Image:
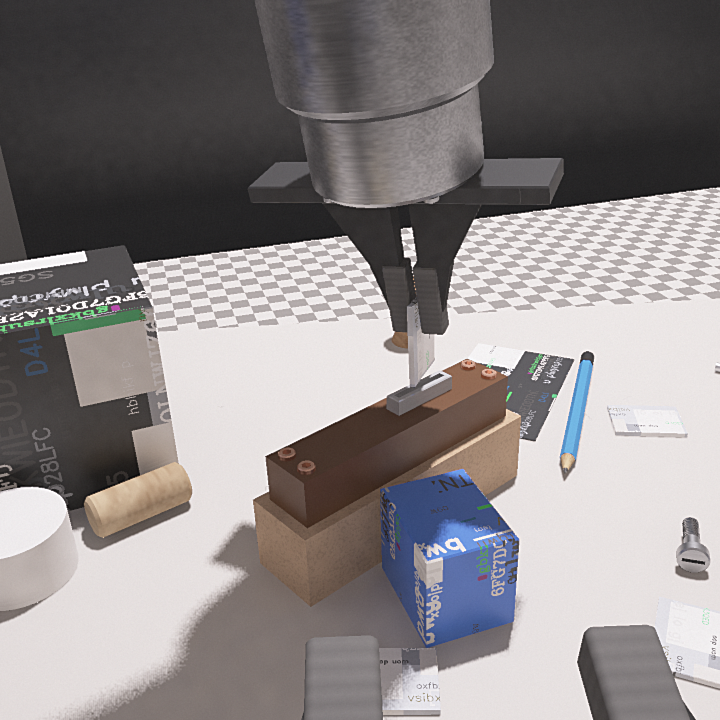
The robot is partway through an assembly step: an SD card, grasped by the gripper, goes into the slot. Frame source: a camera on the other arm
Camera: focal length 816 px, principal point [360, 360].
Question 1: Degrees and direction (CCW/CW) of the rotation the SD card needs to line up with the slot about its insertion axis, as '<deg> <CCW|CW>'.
26 CW
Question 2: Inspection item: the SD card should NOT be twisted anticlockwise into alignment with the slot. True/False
True
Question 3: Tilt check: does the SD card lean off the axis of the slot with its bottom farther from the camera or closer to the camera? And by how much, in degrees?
2° closer
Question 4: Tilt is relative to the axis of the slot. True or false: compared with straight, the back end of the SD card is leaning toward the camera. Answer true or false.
false
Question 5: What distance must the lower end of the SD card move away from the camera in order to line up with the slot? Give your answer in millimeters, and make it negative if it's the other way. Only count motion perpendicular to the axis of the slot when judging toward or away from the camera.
-0.9
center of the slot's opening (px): [419, 385]
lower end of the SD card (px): [422, 373]
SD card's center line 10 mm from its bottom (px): [421, 349]
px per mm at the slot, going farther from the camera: 1.3
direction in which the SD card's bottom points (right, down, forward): [0.06, 0.90, 0.42]
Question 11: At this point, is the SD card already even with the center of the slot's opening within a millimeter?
no
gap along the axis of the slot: 4.5 mm
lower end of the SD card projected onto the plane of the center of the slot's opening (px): [422, 383]
